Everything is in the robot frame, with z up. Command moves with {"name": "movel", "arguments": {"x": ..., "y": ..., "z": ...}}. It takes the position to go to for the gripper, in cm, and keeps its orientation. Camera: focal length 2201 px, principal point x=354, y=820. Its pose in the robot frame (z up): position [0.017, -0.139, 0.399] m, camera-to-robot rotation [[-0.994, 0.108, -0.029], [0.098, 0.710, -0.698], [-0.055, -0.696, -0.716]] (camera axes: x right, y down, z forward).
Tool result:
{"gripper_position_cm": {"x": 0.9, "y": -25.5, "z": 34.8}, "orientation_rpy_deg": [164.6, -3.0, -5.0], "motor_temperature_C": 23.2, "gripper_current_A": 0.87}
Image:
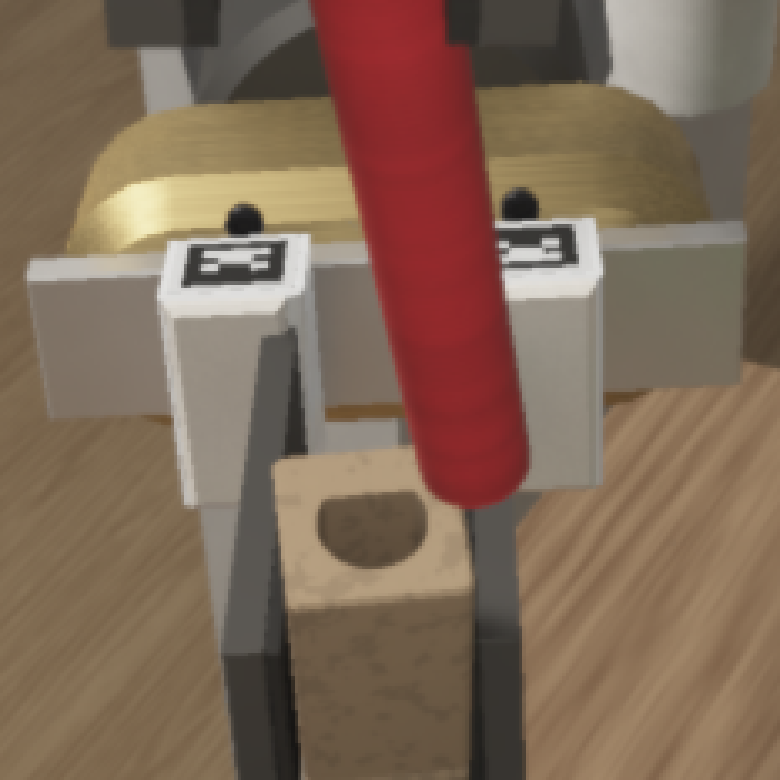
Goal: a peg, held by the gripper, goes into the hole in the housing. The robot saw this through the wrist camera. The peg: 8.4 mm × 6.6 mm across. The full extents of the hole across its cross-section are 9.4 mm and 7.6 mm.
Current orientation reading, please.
[164.6, -3.0, -5.0]
